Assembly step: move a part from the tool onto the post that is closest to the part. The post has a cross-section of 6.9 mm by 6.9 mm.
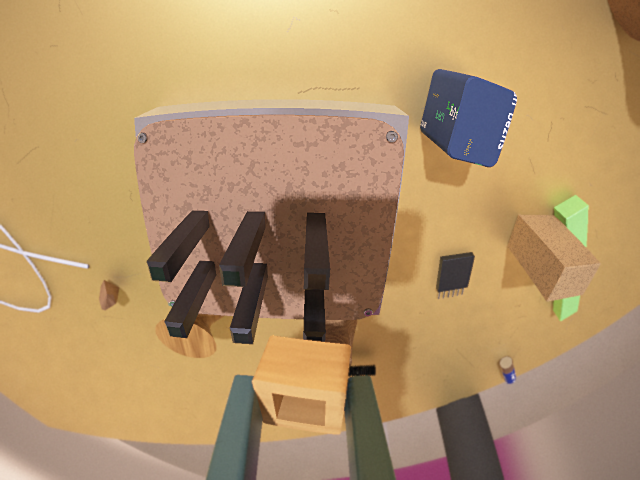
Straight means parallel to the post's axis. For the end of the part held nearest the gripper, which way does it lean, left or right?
left

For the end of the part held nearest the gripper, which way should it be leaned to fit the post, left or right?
right

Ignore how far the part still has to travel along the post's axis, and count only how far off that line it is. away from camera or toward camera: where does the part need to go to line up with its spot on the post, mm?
away from camera, 3.4 mm

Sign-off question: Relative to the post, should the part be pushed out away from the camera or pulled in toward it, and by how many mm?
Out away from the camera, 3.4 mm

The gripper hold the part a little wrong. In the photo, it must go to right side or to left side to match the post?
Right side

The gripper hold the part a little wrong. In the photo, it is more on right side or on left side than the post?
Left side
